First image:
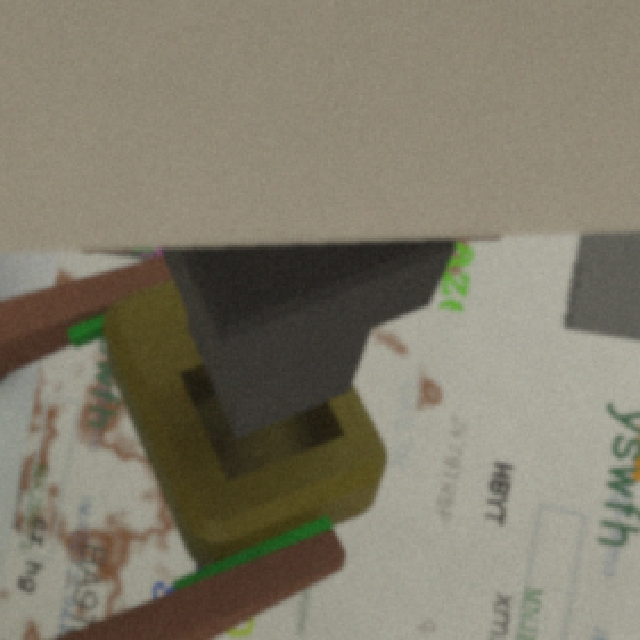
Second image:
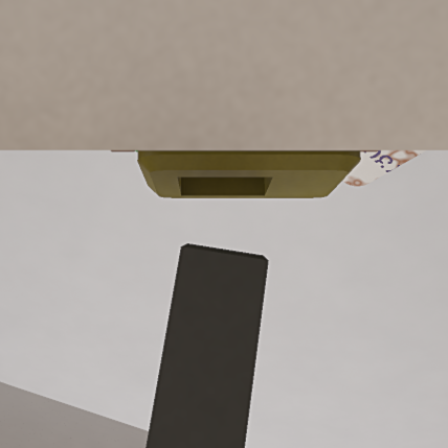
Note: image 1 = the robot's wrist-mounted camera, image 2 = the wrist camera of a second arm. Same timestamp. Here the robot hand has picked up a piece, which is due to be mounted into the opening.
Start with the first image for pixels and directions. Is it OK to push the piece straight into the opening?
No. Tilt the piece's back end 10 degrees to the far side, pivoting on its tip. Then push it straight in.

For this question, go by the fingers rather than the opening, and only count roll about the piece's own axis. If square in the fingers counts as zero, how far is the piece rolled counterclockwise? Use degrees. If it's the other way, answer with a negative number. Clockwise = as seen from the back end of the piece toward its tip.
21

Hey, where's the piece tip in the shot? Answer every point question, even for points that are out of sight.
(267, 361)

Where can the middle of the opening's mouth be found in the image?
(261, 403)

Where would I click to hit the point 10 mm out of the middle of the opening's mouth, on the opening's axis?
(263, 376)

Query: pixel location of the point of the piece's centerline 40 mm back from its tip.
(277, 273)

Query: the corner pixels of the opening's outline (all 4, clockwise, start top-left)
(178, 372), (292, 330), (345, 435), (227, 481)

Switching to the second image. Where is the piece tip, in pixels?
(224, 256)

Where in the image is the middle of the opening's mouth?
(224, 186)

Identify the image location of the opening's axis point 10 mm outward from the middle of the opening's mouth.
(224, 232)

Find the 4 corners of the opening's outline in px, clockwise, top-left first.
(177, 176), (273, 176), (264, 195), (181, 195)

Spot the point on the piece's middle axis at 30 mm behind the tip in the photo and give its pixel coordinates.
(201, 406)

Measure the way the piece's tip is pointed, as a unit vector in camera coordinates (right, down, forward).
[0.16, -0.93, 0.33]

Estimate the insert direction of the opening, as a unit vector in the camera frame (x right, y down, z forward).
[0.00, -0.97, 0.25]

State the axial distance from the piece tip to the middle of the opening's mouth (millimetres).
15 mm

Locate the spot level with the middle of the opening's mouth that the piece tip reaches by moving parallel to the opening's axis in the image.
(223, 187)

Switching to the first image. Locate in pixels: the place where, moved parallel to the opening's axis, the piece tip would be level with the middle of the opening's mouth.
(263, 403)
